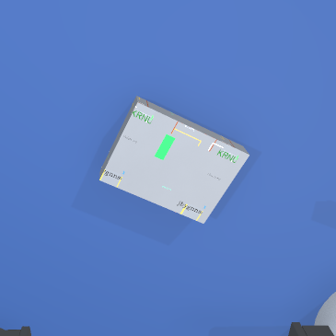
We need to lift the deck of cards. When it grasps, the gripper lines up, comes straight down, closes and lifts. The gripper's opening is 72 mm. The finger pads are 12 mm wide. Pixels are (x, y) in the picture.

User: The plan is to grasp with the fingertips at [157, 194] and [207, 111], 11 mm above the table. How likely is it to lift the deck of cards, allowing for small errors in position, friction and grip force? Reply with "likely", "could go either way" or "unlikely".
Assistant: unlikely
